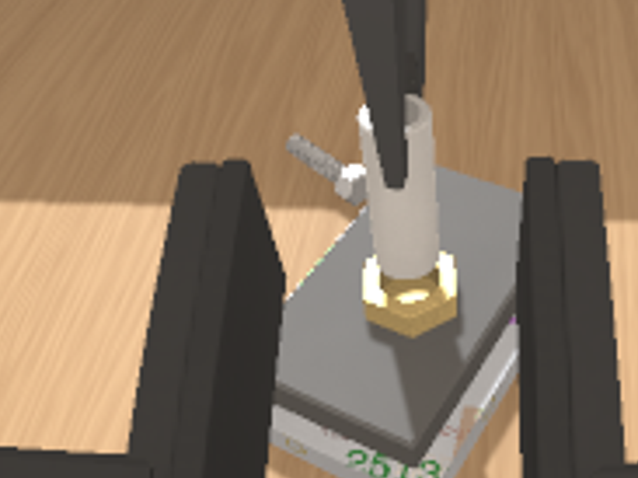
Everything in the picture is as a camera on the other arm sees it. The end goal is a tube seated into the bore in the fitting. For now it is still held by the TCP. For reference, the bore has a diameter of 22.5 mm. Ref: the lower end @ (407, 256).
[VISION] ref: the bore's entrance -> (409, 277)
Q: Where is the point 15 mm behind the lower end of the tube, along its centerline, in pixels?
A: (404, 224)

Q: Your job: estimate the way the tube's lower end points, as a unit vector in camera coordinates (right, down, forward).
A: [0.02, 0.69, 0.73]

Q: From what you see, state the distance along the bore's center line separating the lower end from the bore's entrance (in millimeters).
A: 10.8

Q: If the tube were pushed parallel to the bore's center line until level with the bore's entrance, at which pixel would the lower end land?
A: (409, 277)
